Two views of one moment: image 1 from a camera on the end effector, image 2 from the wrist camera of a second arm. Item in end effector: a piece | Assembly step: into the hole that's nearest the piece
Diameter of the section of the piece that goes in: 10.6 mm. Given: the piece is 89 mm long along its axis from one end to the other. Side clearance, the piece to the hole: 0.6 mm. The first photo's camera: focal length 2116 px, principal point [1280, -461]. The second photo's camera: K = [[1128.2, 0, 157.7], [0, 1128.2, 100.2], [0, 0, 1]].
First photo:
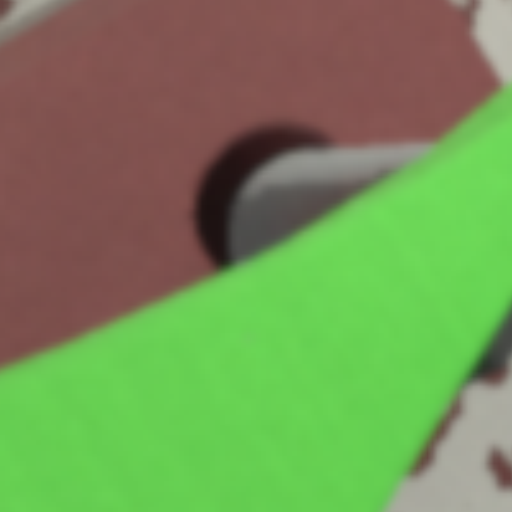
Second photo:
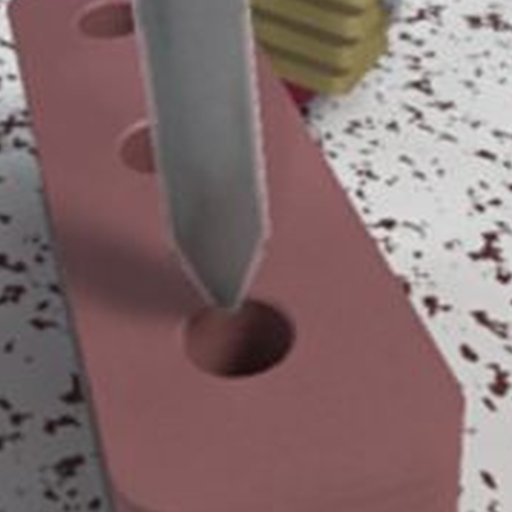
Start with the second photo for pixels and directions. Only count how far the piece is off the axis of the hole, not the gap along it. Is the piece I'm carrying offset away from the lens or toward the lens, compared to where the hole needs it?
It's offset away from the lens.
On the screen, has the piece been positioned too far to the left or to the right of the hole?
It has been positioned too far to the left.
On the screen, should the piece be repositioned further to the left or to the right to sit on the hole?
It should be repositioned further to the right.
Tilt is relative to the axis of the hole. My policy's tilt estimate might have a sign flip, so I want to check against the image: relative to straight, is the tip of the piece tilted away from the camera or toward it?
The tip is tilted toward the camera.
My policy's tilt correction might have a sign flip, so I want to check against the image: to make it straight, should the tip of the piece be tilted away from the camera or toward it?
The tip should be tilted away from the camera.
